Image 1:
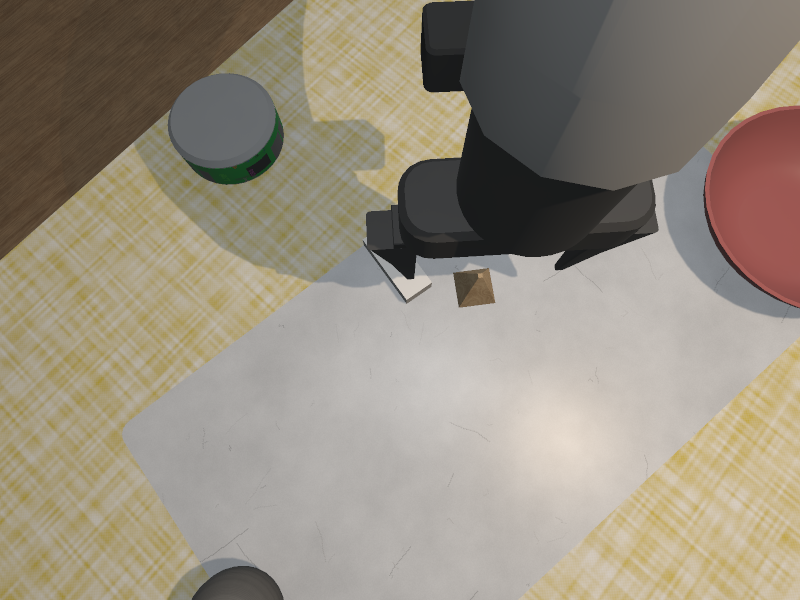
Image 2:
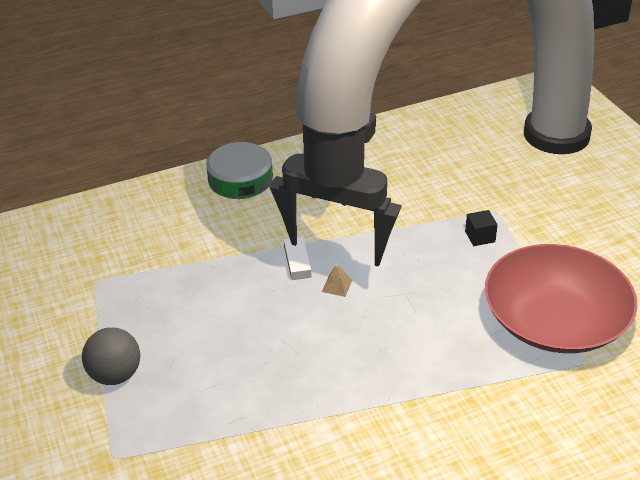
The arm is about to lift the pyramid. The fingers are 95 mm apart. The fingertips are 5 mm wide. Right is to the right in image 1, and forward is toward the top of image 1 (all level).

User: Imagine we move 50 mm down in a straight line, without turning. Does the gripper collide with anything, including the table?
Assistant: Yes
